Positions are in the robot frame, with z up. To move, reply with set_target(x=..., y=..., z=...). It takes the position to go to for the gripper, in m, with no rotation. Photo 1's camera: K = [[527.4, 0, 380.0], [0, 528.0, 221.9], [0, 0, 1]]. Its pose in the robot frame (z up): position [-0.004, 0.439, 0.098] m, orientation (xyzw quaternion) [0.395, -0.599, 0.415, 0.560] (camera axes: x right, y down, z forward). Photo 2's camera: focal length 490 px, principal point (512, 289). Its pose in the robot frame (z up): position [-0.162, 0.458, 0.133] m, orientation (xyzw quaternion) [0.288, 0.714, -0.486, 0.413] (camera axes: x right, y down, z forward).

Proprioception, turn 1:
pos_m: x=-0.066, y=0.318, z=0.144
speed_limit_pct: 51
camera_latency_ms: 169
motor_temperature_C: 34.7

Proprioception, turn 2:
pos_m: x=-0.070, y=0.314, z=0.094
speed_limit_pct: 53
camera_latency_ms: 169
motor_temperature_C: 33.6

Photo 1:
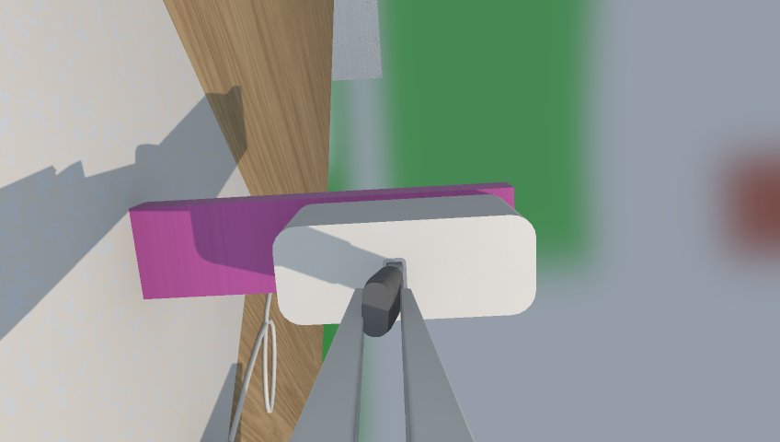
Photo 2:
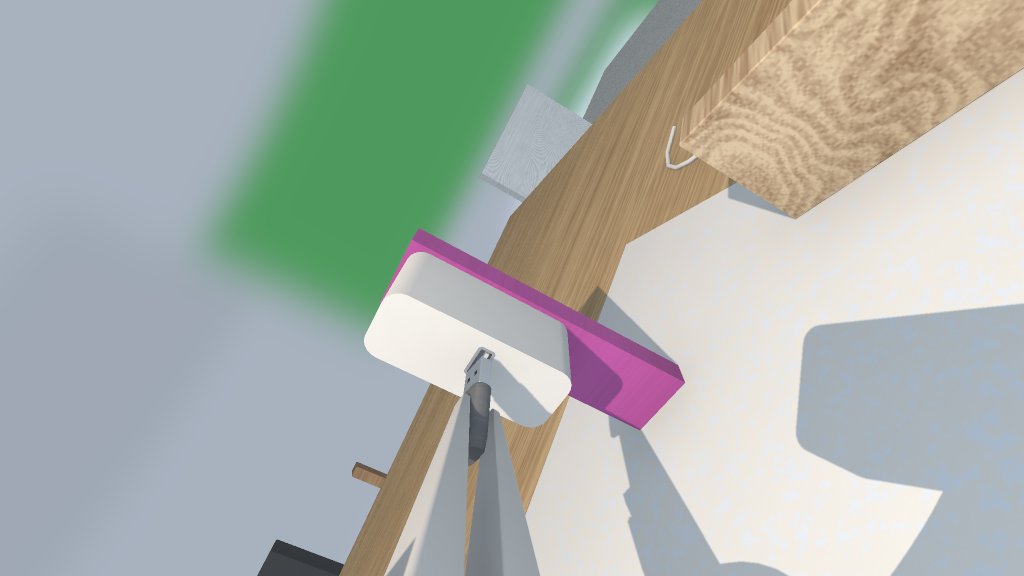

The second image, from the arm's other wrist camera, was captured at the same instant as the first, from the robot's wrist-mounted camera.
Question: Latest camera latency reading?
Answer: 169 ms
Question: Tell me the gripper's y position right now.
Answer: 0.314
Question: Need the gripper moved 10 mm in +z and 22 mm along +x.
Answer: set_target(x=-0.048, y=0.314, z=0.104)
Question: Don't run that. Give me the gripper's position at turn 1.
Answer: x=-0.066, y=0.318, z=0.144
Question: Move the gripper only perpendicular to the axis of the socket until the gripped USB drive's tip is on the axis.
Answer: set_target(x=-0.070, y=0.314, z=0.094)
